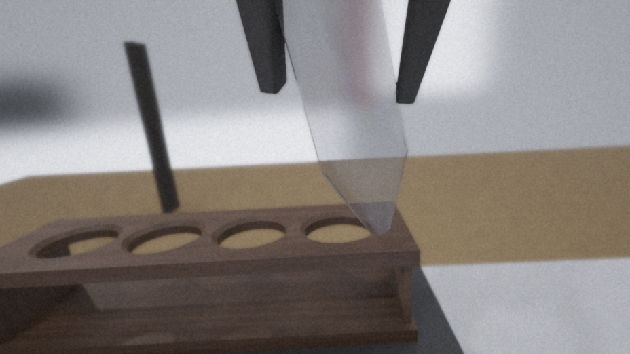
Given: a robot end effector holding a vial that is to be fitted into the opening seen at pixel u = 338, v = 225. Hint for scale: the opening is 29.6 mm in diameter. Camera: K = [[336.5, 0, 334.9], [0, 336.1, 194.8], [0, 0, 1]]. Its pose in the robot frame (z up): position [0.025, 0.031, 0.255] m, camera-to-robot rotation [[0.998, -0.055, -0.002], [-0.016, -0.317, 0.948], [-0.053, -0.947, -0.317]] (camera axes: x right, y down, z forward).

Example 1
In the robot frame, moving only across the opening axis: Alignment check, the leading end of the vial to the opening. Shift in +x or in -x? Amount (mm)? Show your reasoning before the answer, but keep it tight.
Move right ≈ -15.9 mm, along [1.00, -0.06, 0.00]
Move away from the camera ≈ 26.7 mm, along [0.06, 1.00, 0.00]
x: -15.9 × 1.0 + 26.7 × 0.06 = -14.3 mm
Final answer: -x, 14.3 mm

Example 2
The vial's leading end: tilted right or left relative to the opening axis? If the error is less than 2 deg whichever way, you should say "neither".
right

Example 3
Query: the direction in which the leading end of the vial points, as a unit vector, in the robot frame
[0.19, 0.02, -0.98]

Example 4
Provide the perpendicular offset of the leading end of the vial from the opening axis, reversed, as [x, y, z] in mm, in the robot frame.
[-14.2, 27.7, 0.0]

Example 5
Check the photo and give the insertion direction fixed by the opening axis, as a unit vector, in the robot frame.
[0.00, 0.00, -1.00]

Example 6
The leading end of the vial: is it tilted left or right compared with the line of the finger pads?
right

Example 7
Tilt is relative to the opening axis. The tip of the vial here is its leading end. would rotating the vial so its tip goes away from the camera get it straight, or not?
no

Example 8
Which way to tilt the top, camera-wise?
Away from the camera.

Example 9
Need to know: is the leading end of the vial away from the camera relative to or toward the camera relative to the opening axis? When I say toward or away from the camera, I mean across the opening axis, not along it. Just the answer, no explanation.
toward

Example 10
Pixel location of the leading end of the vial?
(379, 229)

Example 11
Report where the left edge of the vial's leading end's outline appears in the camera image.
(369, 231)

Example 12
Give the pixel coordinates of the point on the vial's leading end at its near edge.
(380, 234)

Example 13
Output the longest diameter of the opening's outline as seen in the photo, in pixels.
68 px

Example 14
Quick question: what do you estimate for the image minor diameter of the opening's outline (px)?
27 px

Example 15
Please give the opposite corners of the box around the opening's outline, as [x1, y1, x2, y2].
[304, 212, 372, 240]

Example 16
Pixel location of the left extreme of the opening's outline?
(304, 226)

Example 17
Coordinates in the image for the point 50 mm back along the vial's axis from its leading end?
(346, 83)

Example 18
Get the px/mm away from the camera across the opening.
0.9

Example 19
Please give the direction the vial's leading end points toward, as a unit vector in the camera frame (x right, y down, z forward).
[0.24, 0.91, 0.33]

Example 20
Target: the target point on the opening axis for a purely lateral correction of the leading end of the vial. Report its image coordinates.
(337, 204)

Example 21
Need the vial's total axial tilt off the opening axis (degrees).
11 deg
